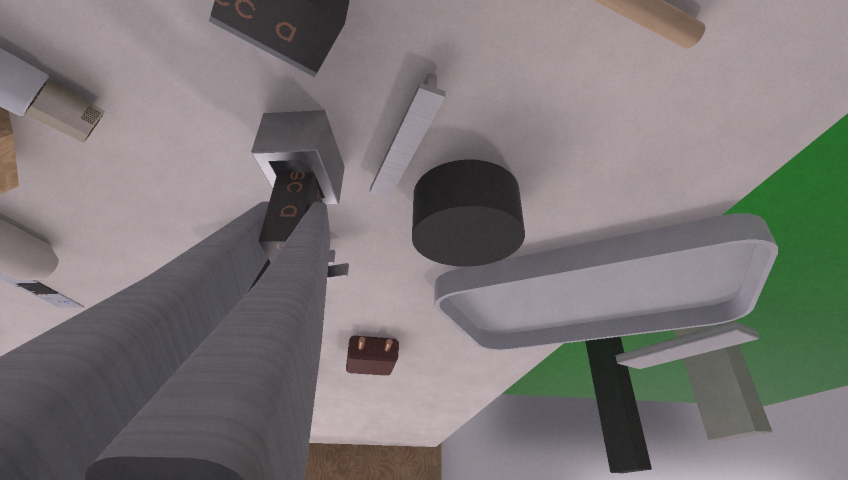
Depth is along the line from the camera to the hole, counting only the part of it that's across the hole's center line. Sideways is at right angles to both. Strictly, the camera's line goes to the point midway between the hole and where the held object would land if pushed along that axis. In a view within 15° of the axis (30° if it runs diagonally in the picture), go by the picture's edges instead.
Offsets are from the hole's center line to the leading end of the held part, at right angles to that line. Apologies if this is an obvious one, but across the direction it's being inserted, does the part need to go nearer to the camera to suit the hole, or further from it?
nearer

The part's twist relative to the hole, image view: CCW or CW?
CW

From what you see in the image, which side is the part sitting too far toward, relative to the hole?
The right

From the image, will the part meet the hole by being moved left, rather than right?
Yes

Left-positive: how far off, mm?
-1.9 mm

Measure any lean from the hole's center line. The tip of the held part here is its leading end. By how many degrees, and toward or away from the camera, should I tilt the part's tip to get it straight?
2.0 degrees, toward the camera.

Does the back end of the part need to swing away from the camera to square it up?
Yes

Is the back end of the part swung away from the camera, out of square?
No
